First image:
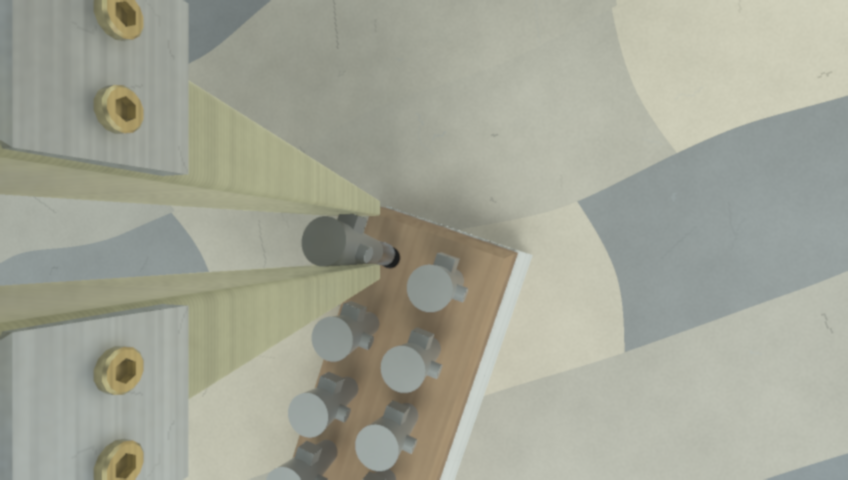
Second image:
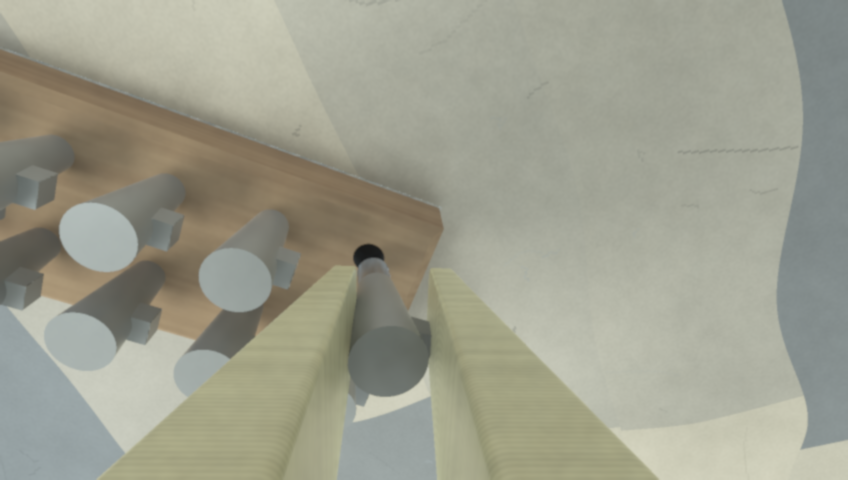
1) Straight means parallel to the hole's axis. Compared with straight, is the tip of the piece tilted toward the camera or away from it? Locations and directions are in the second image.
The tip is tilted 5° away from the camera.
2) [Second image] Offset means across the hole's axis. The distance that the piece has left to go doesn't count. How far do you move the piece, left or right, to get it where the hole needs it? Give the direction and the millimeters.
1.2 mm left
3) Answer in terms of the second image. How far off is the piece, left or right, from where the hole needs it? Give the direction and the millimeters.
1.2 mm right
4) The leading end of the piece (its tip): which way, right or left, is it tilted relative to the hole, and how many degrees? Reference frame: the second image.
Left, 6°
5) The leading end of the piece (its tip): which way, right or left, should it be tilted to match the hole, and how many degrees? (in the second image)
Right, 6°
